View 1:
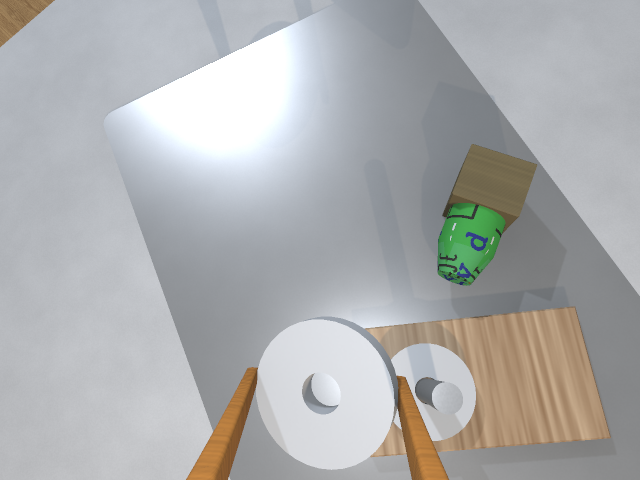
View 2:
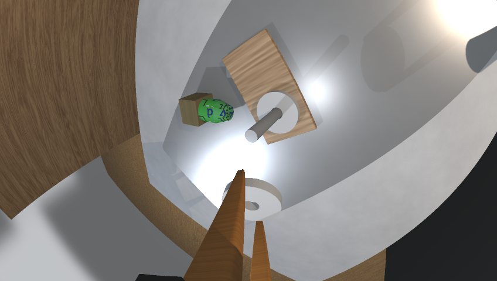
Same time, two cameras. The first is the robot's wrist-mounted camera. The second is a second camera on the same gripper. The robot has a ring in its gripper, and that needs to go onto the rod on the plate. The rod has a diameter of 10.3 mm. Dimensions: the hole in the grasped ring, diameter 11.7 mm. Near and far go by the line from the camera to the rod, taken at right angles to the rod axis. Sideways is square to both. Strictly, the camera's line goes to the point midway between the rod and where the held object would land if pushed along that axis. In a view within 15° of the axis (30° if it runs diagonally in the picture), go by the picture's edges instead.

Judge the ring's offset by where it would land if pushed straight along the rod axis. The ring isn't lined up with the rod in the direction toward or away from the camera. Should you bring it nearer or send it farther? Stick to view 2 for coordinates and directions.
Nearer

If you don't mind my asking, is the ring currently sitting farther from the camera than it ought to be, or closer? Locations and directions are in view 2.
farther

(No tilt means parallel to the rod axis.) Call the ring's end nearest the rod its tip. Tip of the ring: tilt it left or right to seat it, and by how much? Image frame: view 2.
Right by 18.2°

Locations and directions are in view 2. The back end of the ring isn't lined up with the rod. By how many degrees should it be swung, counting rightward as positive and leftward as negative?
-18.2°

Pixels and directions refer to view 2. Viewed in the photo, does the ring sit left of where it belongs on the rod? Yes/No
No

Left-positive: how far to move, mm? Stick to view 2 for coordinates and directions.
29.4 mm
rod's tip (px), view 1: x=447, y=398
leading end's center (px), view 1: x=329, y=386
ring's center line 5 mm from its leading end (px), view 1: x=324, y=390
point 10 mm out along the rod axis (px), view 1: x=452, y=400
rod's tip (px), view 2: x=251, y=136
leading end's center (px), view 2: x=252, y=197
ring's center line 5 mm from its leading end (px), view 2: x=251, y=202
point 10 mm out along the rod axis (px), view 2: x=244, y=142
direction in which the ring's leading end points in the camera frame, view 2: [0.19, -0.57, 0.80]
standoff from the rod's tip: 2.15 cm
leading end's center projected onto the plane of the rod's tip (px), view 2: x=265, y=179
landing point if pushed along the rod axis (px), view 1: x=335, y=383
